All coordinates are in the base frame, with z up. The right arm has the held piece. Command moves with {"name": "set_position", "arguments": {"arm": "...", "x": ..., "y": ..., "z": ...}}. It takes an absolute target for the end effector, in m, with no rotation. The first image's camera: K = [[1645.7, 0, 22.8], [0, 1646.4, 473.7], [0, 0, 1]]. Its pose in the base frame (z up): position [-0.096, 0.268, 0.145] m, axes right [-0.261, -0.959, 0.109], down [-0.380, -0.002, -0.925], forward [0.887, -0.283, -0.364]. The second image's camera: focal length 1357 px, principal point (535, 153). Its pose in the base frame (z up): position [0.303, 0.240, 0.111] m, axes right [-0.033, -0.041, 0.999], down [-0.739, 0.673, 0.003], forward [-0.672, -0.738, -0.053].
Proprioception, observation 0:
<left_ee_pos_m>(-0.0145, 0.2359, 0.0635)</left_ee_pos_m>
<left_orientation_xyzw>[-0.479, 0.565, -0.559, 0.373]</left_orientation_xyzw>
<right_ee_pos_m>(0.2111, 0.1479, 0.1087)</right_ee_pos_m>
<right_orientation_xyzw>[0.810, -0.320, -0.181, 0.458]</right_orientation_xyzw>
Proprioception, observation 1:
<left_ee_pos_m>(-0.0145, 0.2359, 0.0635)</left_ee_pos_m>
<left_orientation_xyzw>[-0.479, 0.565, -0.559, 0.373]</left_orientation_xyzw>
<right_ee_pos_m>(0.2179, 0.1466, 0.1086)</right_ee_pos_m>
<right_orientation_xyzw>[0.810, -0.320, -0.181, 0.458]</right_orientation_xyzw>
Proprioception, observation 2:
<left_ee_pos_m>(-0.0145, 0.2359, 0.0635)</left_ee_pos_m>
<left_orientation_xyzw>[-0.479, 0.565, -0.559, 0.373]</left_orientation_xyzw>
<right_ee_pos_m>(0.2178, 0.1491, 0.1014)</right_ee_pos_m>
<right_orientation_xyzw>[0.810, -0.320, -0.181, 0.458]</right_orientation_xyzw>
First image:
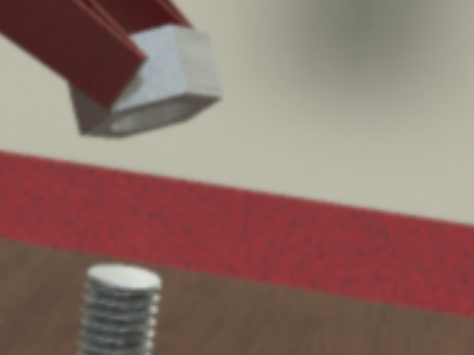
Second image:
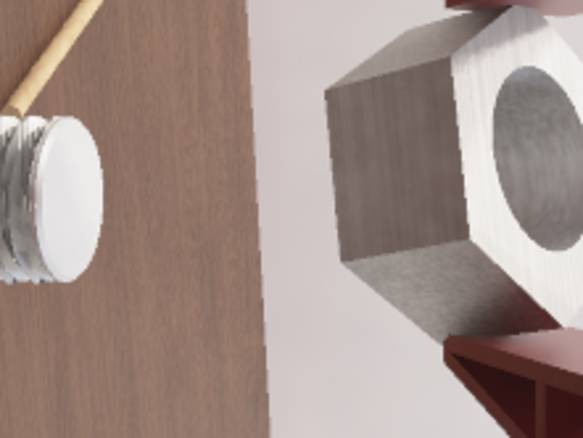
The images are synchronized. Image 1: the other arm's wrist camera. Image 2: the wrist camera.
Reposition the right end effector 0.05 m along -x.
{"name": "set_position", "arguments": {"arm": "right", "x": 0.1678, "y": 0.1491, "z": 0.1014}}
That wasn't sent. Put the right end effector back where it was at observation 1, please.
{"name": "set_position", "arguments": {"arm": "right", "x": 0.2179, "y": 0.1466, "z": 0.1086}}
